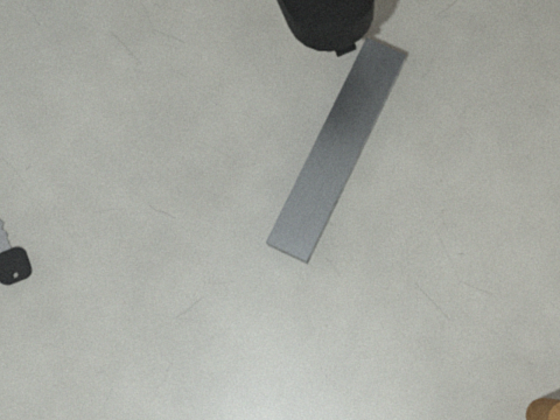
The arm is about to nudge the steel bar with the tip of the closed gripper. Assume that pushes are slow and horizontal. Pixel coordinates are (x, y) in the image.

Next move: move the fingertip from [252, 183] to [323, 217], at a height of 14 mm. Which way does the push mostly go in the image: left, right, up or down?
right

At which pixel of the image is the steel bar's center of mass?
[337, 149]

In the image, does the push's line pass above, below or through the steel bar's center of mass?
Below it

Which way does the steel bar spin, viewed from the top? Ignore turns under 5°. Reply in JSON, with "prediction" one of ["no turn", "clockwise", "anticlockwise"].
{"prediction": "anticlockwise"}
